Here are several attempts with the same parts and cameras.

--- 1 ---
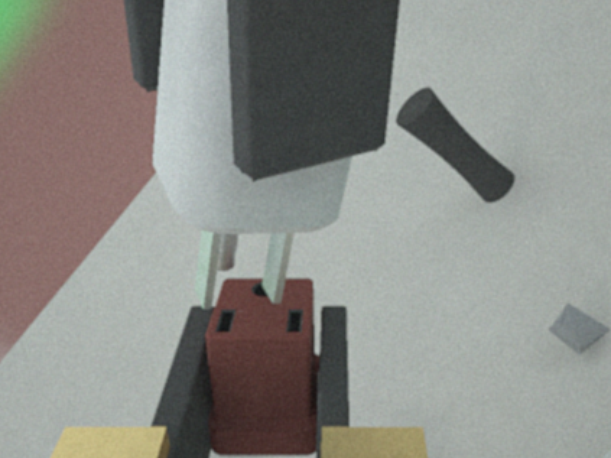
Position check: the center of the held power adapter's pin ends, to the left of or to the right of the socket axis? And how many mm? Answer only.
Left, 6 mm
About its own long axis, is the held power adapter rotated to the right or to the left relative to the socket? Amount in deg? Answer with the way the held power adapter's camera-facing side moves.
Right, 25°
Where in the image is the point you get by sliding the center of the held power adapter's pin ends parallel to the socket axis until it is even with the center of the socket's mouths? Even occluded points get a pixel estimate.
[232, 307]

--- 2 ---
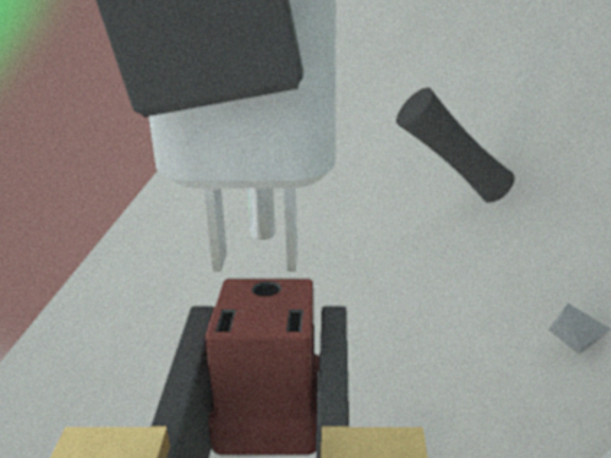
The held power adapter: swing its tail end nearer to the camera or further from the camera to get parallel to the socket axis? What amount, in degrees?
0°
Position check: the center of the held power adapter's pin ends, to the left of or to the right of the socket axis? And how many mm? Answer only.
0 mm
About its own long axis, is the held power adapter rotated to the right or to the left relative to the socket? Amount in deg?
0°
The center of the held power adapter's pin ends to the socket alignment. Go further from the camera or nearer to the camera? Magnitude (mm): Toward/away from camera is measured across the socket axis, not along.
0 mm
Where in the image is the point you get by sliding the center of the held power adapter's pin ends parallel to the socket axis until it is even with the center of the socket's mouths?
[263, 305]

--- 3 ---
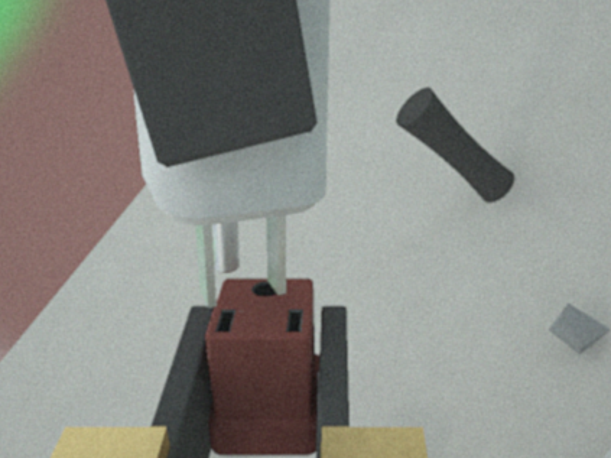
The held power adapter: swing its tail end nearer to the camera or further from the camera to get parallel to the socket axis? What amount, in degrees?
Nearer, 3°
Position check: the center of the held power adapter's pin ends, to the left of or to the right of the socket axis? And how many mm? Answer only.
Left, 5 mm
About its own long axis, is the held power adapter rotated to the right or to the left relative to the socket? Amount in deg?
Right, 24°
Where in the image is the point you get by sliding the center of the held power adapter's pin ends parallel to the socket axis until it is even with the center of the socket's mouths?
[237, 305]

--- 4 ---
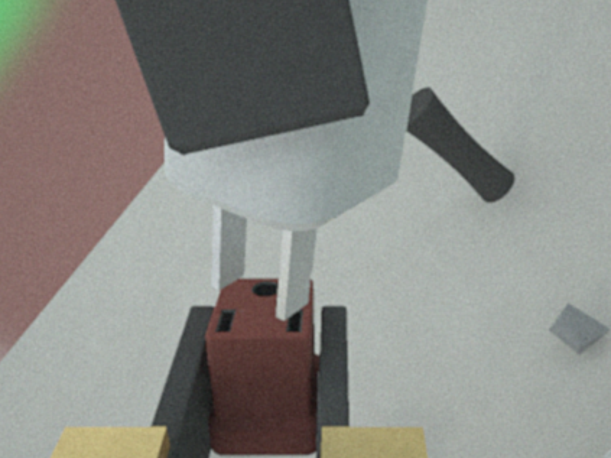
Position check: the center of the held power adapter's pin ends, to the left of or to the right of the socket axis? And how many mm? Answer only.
Right, 3 mm
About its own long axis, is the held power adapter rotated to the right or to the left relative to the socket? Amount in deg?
Left, 31°
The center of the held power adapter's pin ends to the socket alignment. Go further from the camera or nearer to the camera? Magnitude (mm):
Further, 13 mm
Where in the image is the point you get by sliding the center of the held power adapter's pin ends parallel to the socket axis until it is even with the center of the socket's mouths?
[281, 344]

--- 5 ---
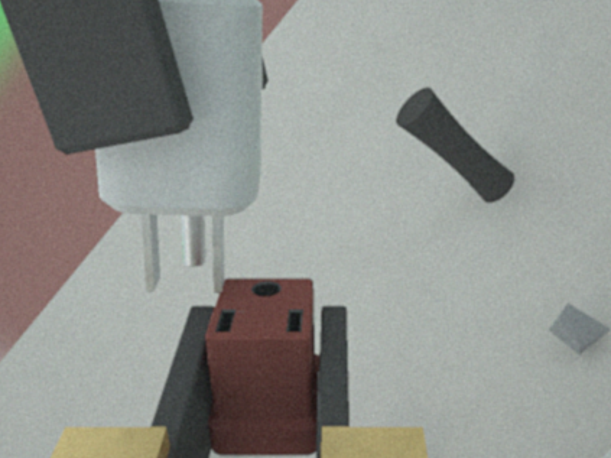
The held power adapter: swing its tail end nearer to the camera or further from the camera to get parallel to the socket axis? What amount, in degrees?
Nearer, 5°
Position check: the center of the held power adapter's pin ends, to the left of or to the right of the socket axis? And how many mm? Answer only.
Left, 14 mm
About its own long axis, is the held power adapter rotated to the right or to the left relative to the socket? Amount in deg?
Right, 4°
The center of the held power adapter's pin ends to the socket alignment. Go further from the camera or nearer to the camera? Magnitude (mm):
Nearer, 13 mm
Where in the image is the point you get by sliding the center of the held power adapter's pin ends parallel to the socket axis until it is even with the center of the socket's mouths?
[190, 279]

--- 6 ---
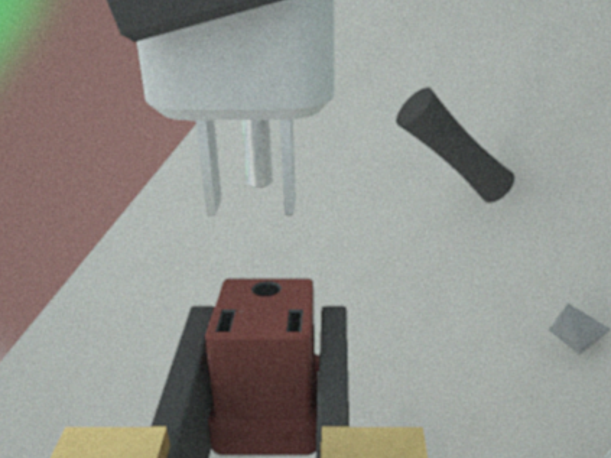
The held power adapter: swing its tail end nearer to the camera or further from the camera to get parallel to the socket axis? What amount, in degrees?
0°
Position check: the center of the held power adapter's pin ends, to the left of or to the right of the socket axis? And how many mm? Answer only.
0 mm
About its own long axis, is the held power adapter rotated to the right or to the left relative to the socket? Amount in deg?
0°
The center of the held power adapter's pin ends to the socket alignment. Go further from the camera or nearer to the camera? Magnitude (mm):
0 mm
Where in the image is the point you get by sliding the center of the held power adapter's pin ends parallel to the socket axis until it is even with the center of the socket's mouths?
[263, 304]

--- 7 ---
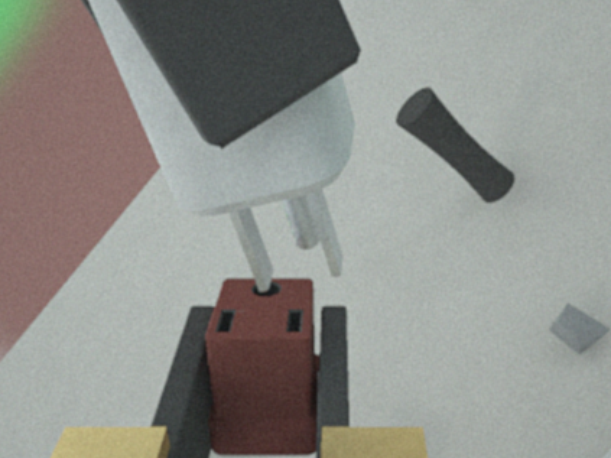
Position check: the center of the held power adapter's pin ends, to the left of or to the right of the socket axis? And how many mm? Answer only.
Right, 8 mm
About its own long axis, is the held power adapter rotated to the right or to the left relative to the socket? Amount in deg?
Left, 4°
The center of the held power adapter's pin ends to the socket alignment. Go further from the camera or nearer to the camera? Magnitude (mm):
Further, 4 mm
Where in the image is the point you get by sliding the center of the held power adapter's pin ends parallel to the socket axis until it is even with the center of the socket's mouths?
[307, 314]

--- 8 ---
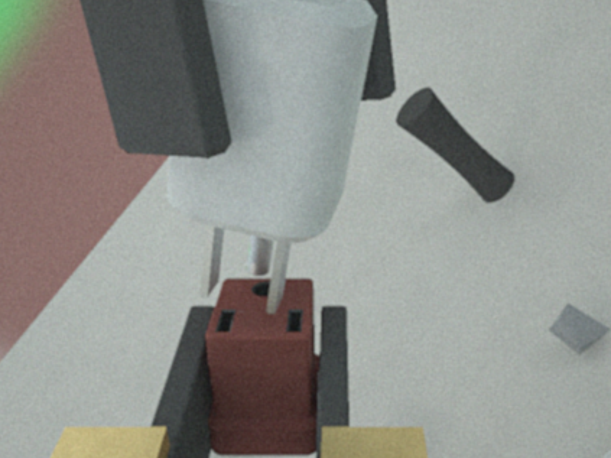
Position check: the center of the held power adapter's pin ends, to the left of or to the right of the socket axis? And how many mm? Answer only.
Left, 2 mm
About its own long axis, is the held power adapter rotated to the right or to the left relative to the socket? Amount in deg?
Left, 9°
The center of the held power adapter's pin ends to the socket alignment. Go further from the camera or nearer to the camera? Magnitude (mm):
Nearer, 4 mm
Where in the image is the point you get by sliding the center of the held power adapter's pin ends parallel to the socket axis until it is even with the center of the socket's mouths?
[250, 294]
